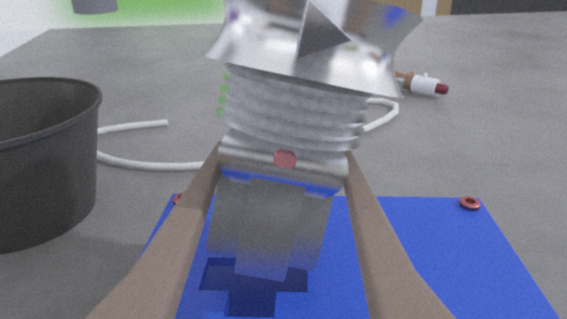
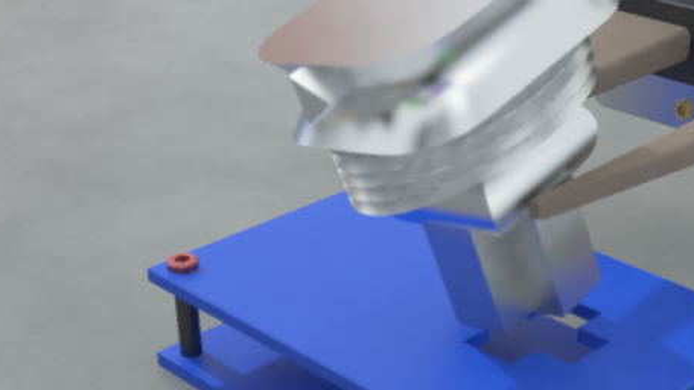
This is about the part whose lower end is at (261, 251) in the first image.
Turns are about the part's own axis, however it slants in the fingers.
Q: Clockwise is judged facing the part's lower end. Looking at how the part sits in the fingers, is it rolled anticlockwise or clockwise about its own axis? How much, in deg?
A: 2° clockwise

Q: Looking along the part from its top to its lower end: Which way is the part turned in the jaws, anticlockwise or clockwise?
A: Anticlockwise
